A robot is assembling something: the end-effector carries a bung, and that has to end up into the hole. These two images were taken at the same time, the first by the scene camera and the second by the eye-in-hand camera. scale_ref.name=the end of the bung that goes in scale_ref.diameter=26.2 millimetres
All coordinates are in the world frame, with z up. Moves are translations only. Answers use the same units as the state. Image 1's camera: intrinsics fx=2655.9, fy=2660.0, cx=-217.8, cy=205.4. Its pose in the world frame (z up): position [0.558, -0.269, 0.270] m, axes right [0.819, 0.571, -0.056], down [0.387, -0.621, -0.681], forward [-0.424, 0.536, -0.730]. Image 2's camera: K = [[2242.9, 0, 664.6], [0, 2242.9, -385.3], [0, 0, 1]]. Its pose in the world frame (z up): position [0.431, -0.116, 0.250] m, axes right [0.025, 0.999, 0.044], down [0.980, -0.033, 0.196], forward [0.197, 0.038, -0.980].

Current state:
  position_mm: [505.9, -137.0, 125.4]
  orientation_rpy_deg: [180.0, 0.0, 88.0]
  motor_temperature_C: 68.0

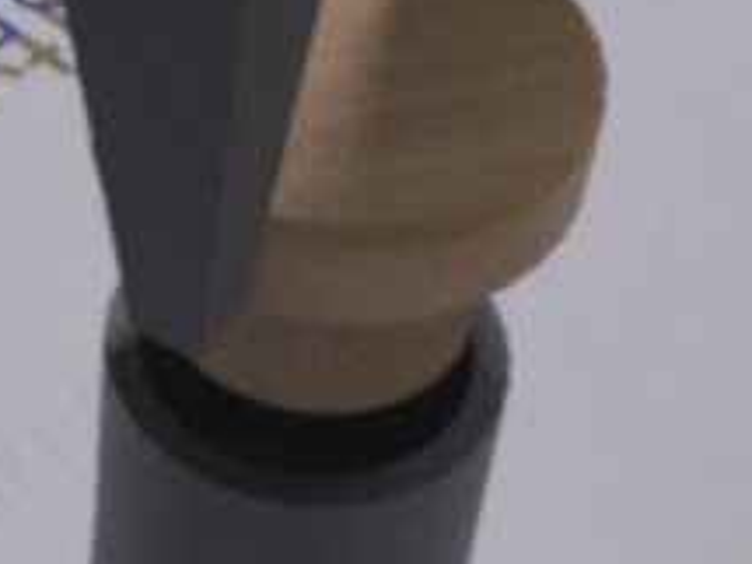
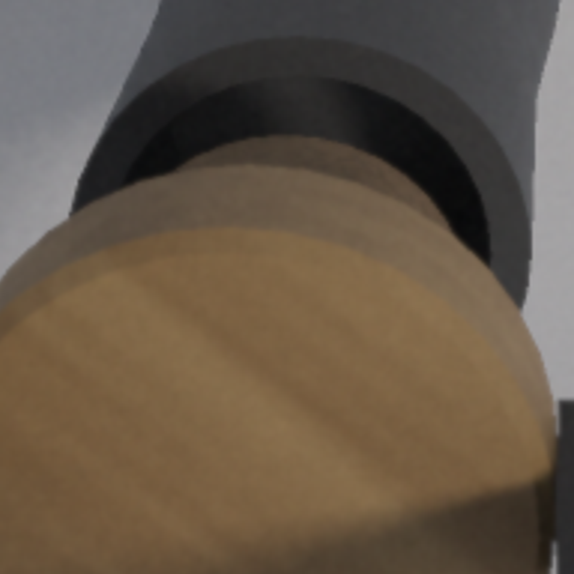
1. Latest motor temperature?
68.0 C
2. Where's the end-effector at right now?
[505.9, -137.0, 125.4]
